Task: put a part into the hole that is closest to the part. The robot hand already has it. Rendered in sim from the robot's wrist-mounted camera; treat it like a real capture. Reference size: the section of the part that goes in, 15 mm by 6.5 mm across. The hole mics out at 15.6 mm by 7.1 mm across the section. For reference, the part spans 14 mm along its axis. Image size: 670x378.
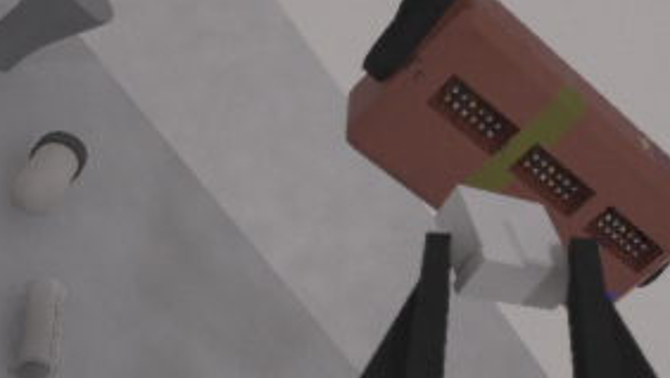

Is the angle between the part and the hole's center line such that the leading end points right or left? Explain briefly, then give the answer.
Leading end at (488, 209)
10 mm back along its center line: (511, 262)
If it were straight, that would be at (495, 251)
The difference has a component of 13.7 px right
At about 7.55 px/mm, that's 13.7 / 7.55 = 1.8 mm
Its rear end leans asin(1.8 / 10) = 10° that way, so its leading end points left
Final answer: Left
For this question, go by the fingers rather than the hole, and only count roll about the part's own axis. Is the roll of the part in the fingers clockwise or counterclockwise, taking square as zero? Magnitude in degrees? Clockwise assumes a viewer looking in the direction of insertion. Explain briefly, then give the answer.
Across its leading end, its midline runs from (476, 224) to (500, 193)
Square in the fingers, that would run from (487, 224) to (489, 193)
So it's rolled about 32° clockwise
Final answer: Clockwise, 32°
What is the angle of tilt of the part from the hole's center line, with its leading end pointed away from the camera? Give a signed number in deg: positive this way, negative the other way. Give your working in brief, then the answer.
Leading end at (488, 209)
10 mm back along its center line: (511, 262)
If it were straight, that would be at (495, 251)
The difference has a component of 16.2 px farther from the camera
At about 6.06 px/mm, that's 16.2 / 6.06 = 2.7 mm
Its rear end leans asin(2.7 / 10) = 16° that way, so its leading end points closer to the camera
Final answer: -16
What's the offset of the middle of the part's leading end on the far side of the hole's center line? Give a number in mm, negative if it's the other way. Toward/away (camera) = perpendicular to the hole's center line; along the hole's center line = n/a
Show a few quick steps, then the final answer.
Leading end at (488, 209), hole at (473, 116)
Gap along the axis ≈ 28.1 mm
Pushed straight in, it lands at (472, 116)
Its miss has a component of 0.5 px closer to the camera
Scale that way ≈ 5.29 px/mm
Offset = 0.5 / 5.29 = 0.1 mm
Final answer: -0.1
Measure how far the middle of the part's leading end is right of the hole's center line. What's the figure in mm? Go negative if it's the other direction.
-0.1
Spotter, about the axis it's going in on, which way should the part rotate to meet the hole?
Clockwise
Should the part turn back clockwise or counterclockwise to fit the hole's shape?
clockwise
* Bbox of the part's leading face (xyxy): [433, 182, 541, 233]
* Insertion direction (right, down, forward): [-0.09, -0.50, 0.86]
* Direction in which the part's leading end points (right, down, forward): [-0.30, -0.67, 0.68]
